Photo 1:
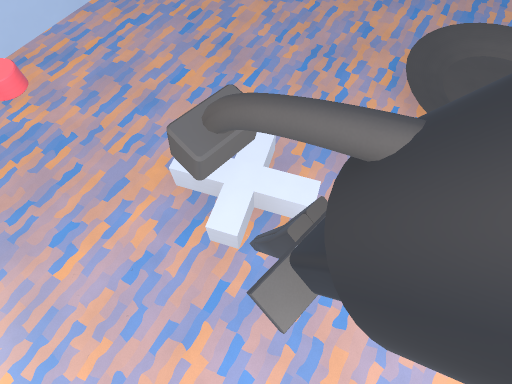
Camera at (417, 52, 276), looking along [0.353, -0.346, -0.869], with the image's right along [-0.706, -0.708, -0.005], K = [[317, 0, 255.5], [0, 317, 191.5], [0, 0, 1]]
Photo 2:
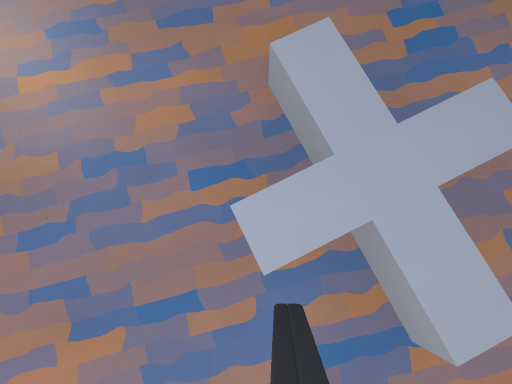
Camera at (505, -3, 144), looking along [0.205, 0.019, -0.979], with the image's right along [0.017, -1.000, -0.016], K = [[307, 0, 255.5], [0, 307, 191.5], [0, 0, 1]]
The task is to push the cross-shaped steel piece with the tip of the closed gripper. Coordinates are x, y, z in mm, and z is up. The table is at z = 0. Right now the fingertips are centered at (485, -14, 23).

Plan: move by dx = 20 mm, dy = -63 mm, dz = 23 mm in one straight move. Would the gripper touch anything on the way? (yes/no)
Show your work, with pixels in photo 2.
Path of the gripper's tip: (287, 311) to (499, 259)
Height above the table: 23 mm to 47 mm
Nothing is in the way.
Answer: no
